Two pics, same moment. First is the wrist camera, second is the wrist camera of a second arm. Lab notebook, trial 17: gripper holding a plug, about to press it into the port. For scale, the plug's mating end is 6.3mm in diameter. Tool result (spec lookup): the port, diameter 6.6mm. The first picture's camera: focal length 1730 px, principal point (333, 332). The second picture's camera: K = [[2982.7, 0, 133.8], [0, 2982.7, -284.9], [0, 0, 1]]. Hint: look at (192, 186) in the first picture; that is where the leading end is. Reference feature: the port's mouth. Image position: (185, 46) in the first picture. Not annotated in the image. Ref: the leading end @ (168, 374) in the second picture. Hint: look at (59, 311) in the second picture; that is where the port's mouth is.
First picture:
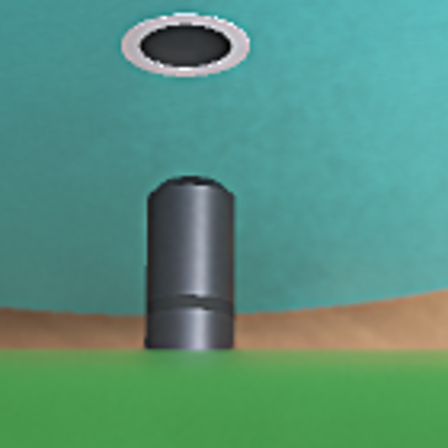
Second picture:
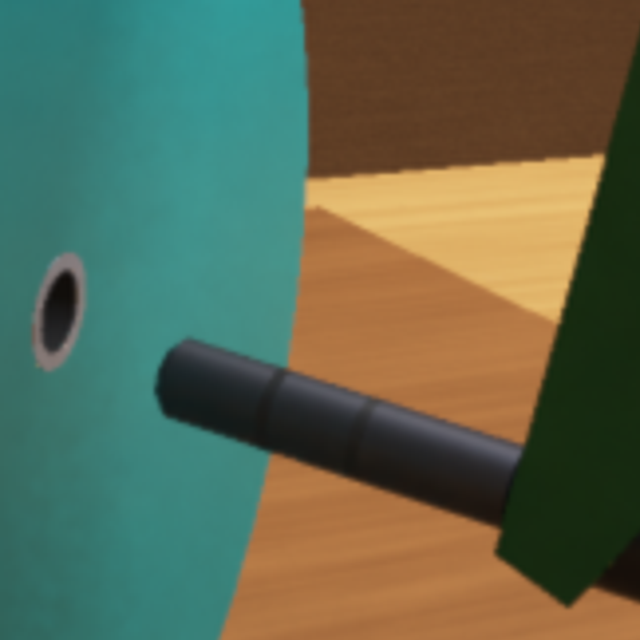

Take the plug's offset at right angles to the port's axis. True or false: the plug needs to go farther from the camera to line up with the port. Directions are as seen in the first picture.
False

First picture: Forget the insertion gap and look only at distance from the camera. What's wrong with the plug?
Too far from the camera.

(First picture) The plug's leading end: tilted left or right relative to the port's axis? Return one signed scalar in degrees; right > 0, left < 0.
+2

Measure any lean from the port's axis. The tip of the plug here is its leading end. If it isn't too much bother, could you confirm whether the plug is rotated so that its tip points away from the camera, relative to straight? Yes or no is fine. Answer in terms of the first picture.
No

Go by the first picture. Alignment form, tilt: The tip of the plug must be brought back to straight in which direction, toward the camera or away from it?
The tip must be brought back 5° away from the camera.
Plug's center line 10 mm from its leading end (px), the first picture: (190, 320)
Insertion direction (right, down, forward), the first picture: [-0.04, -0.95, 0.32]
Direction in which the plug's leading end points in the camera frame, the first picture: [0.00, -0.97, 0.24]
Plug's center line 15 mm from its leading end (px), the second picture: (344, 432)
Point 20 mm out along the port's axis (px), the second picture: (294, 362)
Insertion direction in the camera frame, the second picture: [-0.90, -0.11, 0.41]
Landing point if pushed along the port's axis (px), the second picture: (57, 349)
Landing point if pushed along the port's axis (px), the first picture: (189, 66)
